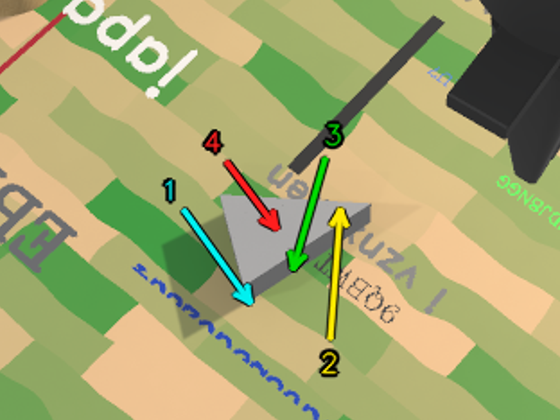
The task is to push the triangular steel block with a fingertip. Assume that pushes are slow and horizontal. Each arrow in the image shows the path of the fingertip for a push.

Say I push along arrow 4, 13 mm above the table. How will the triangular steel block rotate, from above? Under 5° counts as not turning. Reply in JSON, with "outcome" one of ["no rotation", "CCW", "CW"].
{"outcome": "CCW"}
